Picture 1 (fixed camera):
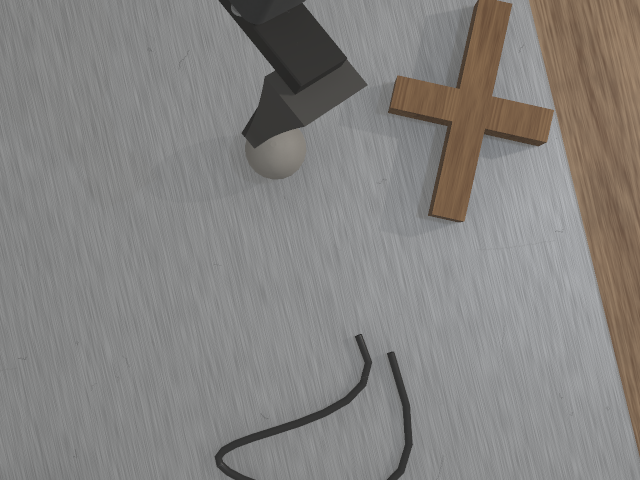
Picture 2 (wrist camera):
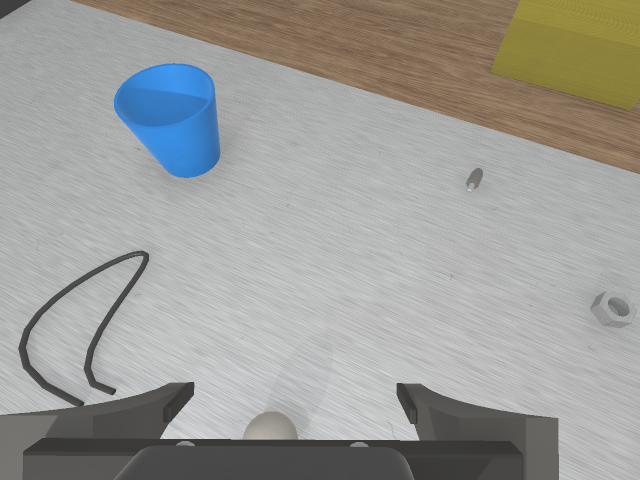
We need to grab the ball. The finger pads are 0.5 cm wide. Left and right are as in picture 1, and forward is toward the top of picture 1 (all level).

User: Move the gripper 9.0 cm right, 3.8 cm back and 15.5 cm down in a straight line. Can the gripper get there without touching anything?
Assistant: Yes
